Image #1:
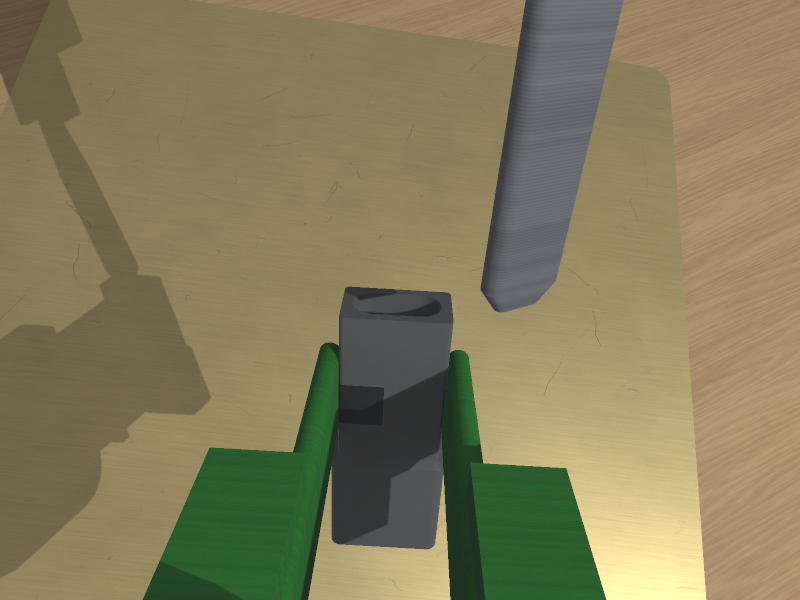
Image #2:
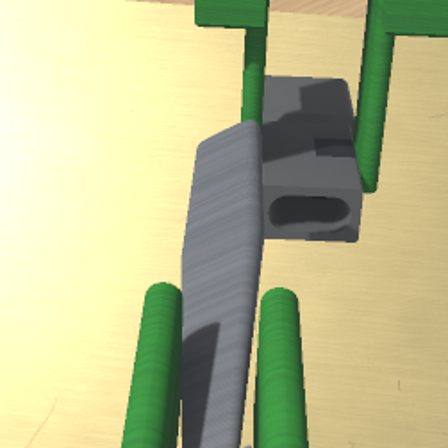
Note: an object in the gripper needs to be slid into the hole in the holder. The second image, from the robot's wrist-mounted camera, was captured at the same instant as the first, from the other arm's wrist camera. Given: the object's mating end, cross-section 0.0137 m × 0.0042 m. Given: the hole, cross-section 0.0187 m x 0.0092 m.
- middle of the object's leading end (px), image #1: (514, 303)
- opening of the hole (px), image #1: (397, 304)
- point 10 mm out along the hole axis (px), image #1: (399, 260)
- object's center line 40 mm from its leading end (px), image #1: (567, 41)
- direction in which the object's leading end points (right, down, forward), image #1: [-0.05, 0.81, 0.58]
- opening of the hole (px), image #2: (309, 214)
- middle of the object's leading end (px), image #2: (228, 134)
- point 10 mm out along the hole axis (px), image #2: (311, 236)
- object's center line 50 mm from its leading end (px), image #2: (223, 225)
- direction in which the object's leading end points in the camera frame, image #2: [0.02, -0.36, 0.93]
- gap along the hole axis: 15.4 mm
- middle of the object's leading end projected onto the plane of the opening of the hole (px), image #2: (230, 104)
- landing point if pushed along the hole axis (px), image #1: (502, 381)
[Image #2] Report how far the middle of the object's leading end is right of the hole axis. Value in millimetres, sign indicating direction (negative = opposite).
-16.5
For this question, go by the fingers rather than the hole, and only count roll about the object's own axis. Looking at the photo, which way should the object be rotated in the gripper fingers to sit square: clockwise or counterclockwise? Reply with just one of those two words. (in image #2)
clockwise
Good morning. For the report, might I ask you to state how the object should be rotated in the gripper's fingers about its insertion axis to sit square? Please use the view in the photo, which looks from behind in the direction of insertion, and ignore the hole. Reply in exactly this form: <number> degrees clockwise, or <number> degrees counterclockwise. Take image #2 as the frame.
29 degrees clockwise
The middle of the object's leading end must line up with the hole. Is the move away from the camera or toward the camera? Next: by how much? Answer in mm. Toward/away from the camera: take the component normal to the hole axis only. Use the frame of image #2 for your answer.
away, 27.2 mm
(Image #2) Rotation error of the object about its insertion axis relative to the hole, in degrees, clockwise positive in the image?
-29
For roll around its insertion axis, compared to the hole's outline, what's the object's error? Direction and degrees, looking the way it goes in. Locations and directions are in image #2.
Counterclockwise 29°
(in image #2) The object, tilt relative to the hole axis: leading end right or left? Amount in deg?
0°
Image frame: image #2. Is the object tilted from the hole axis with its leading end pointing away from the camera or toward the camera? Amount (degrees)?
away, 7°
